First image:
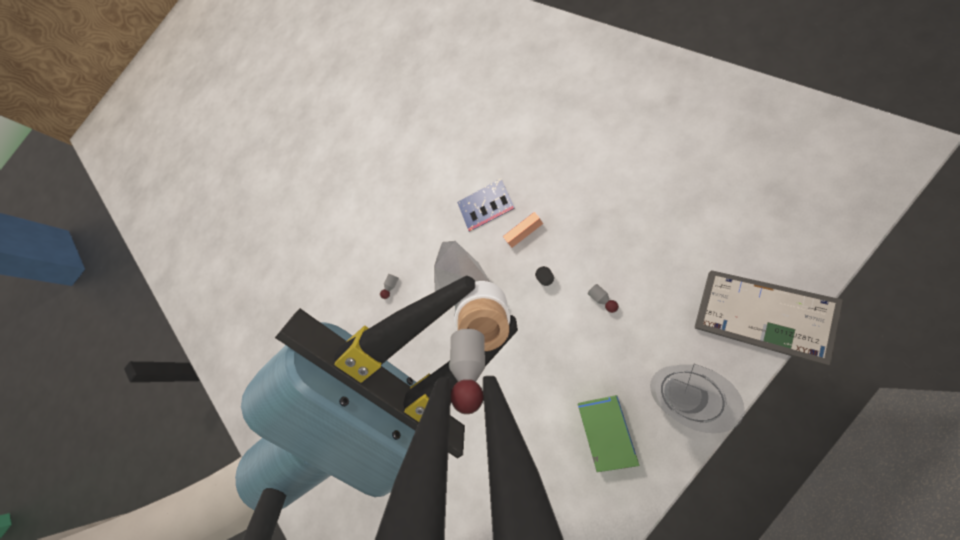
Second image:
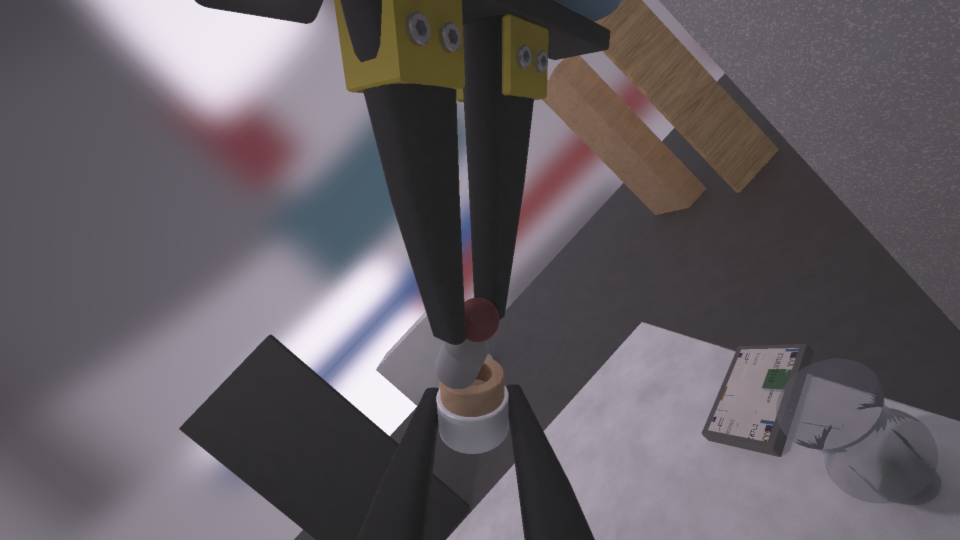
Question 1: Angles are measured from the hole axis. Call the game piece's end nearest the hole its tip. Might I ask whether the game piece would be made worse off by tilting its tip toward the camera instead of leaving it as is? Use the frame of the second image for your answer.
No
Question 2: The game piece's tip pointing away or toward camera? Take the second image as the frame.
away
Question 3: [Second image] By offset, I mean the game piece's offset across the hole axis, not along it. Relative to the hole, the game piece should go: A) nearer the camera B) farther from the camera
B
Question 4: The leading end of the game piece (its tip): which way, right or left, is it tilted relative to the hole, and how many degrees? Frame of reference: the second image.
Left, 17°
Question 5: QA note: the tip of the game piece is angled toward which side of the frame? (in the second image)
Left
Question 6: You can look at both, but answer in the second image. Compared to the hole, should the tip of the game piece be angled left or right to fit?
Right.
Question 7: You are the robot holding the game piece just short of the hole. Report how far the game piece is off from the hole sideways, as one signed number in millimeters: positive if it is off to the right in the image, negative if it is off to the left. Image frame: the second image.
-5.6 mm
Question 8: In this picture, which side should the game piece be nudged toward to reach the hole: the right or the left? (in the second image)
It should be nudged toward the right.
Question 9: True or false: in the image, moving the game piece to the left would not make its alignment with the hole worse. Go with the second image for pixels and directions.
False
